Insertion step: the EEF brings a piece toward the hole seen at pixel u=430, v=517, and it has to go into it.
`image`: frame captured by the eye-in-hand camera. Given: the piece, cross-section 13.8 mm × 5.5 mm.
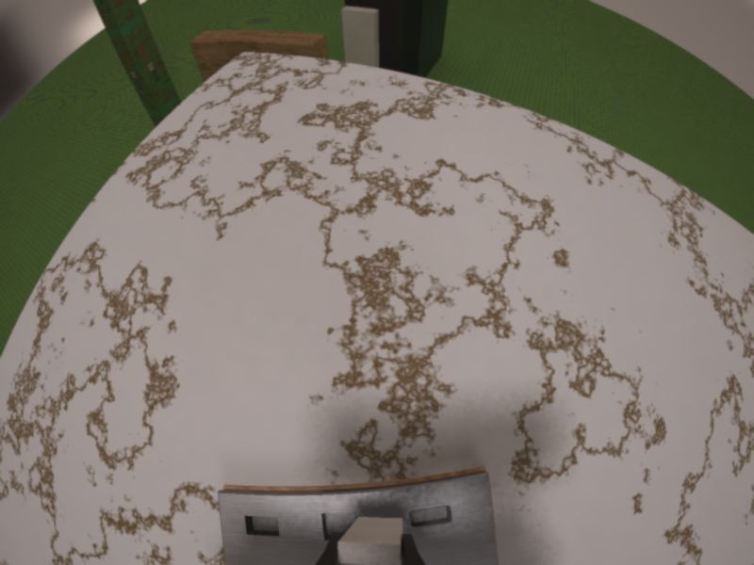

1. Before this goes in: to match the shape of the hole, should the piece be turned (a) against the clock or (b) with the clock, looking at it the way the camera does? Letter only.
a
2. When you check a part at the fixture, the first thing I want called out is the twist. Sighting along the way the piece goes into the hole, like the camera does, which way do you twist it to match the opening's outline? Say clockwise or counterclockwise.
counterclockwise
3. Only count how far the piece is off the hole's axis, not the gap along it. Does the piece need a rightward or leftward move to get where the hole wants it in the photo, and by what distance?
Rightward, 18.6 mm
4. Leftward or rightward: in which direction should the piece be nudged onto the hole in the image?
Rightward
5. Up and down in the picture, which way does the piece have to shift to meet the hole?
Down
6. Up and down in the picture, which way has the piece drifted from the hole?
Up
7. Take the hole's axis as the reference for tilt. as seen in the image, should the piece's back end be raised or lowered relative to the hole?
it should be lowered.
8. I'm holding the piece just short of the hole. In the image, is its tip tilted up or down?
Down
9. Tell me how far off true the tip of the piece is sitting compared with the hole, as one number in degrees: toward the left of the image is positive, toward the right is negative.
-4°
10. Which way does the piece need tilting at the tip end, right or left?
Left
